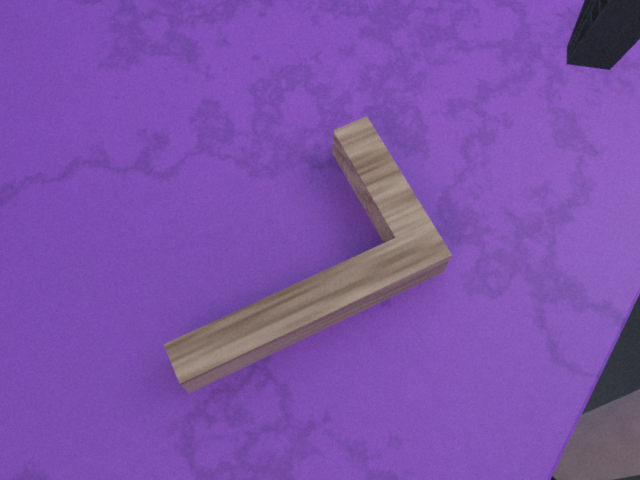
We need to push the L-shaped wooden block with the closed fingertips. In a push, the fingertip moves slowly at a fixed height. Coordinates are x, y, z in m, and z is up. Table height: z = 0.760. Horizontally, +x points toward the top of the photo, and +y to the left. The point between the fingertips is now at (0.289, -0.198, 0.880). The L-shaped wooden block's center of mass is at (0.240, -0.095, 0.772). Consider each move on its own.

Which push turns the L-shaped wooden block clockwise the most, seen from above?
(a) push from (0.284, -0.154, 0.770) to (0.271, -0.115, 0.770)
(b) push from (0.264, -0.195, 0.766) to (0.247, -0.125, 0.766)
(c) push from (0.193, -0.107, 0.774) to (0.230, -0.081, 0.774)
(c)
